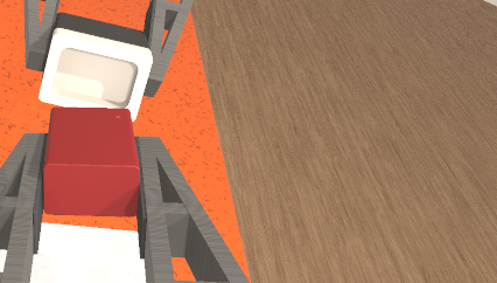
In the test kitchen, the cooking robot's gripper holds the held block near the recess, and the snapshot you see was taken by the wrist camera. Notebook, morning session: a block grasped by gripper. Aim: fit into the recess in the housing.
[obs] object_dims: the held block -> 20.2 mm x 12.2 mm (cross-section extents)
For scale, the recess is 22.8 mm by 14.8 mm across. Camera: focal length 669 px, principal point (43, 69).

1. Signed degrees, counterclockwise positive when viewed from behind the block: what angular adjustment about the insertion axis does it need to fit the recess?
-13
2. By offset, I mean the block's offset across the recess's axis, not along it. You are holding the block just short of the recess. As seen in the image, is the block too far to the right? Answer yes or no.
No
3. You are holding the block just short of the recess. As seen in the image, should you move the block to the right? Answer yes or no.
Yes
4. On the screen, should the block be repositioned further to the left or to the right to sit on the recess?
It should be repositioned further to the right.
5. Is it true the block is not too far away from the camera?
No
